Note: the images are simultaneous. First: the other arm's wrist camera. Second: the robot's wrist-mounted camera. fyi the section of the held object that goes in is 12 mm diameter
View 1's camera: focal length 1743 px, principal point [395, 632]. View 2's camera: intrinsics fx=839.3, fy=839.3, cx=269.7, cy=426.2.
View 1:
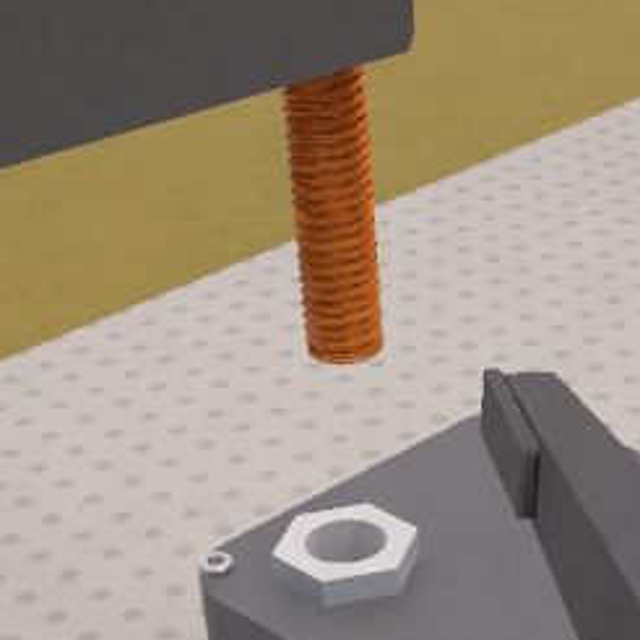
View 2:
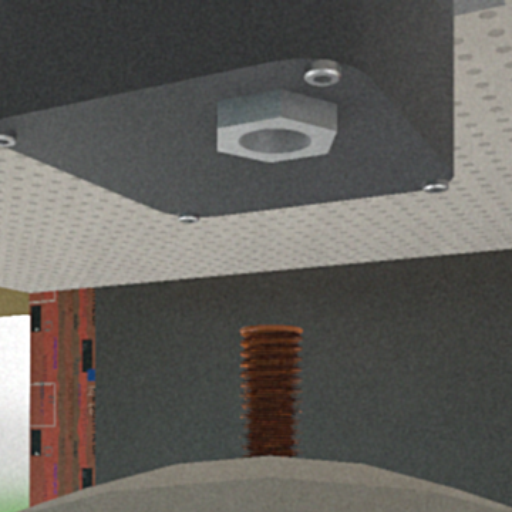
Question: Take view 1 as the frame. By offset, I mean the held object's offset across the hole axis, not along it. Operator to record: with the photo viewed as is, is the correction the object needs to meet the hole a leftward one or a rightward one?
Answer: Leftward
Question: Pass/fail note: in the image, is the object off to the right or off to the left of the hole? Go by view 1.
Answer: Off to the right
